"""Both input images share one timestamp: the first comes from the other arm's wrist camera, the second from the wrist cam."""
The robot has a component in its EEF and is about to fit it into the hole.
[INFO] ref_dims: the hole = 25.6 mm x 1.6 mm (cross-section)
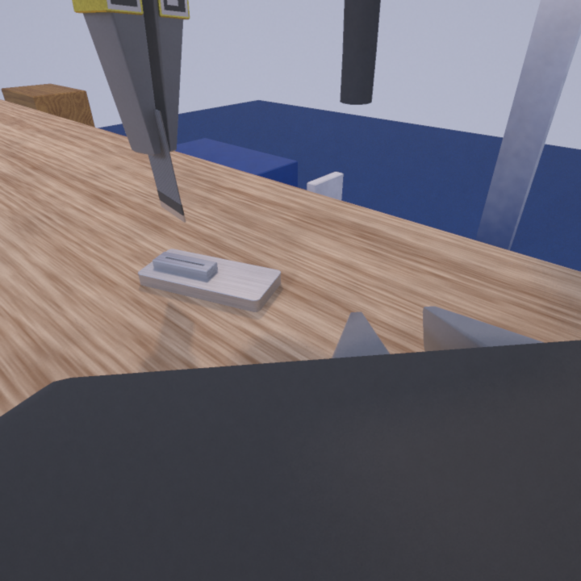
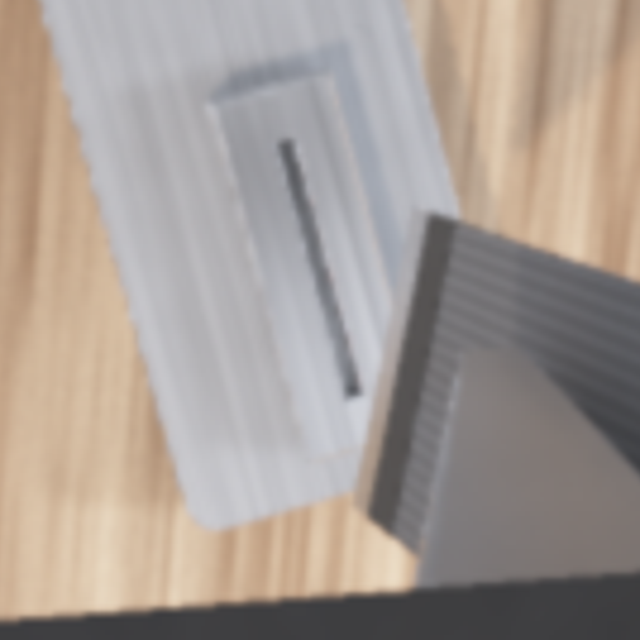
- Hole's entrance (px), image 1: (184, 260)
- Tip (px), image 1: (173, 214)
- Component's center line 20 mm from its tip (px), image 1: (164, 178)
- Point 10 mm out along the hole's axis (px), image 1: (181, 245)
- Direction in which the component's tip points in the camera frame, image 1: [0.04, 0.77, 0.63]
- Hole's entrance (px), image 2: (320, 271)
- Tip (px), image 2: (387, 358)
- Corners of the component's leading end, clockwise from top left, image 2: (411, 207), (423, 209), (362, 506), (351, 504)
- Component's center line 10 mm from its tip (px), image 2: (427, 381)
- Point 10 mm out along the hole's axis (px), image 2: (340, 290)
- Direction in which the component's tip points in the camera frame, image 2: [-0.15, -0.13, 0.98]
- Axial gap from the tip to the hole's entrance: 28.0 mm
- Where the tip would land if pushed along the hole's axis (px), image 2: (327, 295)
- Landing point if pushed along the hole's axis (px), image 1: (180, 260)

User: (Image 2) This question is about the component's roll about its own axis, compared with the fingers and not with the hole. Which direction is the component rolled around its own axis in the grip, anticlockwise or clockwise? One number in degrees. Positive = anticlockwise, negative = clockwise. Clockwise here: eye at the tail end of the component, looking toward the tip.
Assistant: -15.4

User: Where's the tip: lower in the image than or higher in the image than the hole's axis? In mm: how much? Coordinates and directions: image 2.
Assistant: Lower, 2.3 mm

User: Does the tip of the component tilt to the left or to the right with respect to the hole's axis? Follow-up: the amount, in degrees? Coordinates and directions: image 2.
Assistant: Left, 6.2°

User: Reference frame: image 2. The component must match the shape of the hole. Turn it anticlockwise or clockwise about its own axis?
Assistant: Anticlockwise

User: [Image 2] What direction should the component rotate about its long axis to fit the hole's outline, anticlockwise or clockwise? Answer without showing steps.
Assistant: Anticlockwise

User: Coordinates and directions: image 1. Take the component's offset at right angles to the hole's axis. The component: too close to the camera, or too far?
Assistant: Too far

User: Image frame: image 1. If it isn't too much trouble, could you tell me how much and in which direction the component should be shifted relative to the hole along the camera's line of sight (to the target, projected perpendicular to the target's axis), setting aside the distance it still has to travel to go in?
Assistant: 1.5 mm toward the camera
